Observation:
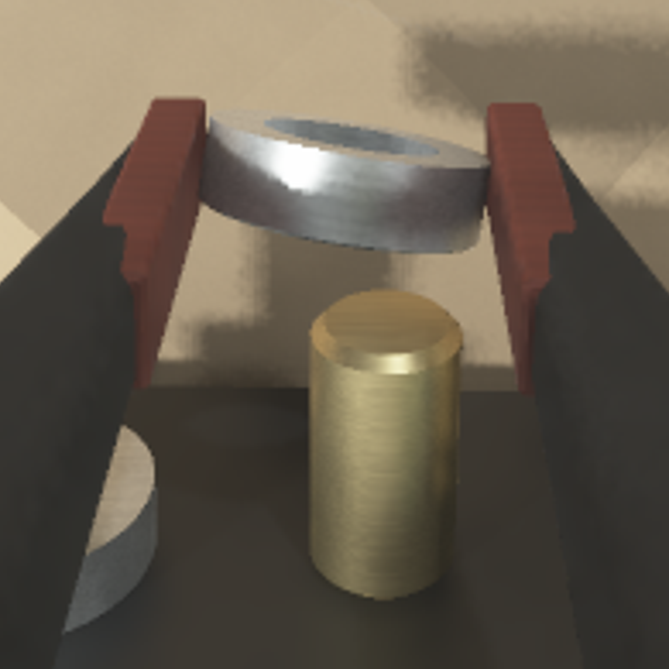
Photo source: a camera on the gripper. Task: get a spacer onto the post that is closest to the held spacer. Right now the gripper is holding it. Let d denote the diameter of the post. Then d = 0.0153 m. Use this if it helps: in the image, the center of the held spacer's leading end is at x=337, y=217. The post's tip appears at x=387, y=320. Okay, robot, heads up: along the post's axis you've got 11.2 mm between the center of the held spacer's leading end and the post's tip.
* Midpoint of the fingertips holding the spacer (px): x=346, y=145
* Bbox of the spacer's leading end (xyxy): [196, 184, 478, 255]
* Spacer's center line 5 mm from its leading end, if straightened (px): x=338, y=170
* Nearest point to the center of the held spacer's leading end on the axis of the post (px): x=389, y=219
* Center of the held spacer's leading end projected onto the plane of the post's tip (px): x=336, y=318
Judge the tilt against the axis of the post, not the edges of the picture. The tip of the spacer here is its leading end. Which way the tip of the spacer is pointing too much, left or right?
It points too much to the left.
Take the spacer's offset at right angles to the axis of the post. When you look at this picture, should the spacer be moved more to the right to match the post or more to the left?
right
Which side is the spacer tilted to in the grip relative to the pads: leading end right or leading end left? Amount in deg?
Left, 9°
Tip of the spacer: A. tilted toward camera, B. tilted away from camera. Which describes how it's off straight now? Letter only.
A
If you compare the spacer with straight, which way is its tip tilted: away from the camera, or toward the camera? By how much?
Toward the camera, 16 degrees
